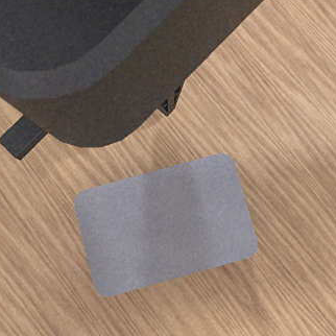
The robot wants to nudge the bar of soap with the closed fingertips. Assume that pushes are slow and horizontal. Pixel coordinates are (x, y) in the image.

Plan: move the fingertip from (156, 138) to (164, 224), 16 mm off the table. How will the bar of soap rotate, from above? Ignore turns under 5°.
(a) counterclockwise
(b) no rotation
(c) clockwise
b
